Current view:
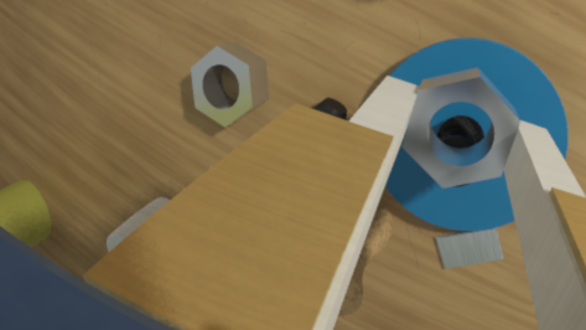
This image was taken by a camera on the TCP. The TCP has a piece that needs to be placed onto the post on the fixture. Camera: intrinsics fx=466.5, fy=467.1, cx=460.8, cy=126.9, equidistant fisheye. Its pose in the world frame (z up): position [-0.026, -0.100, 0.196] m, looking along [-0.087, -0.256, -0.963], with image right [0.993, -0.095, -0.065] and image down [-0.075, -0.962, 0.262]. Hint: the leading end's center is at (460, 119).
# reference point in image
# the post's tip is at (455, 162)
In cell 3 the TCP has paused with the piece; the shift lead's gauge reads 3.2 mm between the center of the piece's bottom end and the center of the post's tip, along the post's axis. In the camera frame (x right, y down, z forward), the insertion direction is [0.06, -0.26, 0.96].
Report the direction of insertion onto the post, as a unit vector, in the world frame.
[0.00, 0.00, -1.00]
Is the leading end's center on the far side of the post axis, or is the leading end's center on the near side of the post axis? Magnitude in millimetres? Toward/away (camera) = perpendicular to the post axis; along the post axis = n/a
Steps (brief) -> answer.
Leading end at (460, 119), post at (455, 162)
Gap along the axis ≈ 3.2 mm
Pushed straight on, it lands at (461, 117)
Its miss has a component of 45.2 px to the near side
Scale that way ≈ 2.75 px/mm
Offset = 45.2 / 2.75 = 16.4 mm
So: 16.4 mm to the near side
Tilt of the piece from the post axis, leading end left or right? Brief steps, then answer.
Leading end at (460, 119)
10 mm back along its center line: (460, 127)
If it were straight, that would be at (458, 127)
The difference has a component of 2.2 px right
At about 3.17 px/mm, that's 2.2 / 3.17 = 0.7 mm
Its tail end leans asin(0.7 / 10) = 4° that way, so its leading end points left
So: Left
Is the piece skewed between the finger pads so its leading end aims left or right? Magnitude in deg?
0°
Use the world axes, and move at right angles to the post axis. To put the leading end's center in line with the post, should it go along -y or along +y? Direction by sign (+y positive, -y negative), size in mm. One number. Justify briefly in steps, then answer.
Move right ≈ 1.7 mm, along [0.95, -0.32, 0.00]
Move to the far side ≈ 16.4 mm, along [-0.32, -0.95, 0.00]
y: 1.7 × -0.32 + 16.4 × -0.95 = -16.1 mm
So: -16.1
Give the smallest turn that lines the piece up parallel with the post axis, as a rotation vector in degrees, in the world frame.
[-2, -4, 0]
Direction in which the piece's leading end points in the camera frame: [0.00, -0.29, 0.96]
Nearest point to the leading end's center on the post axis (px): (454, 165)
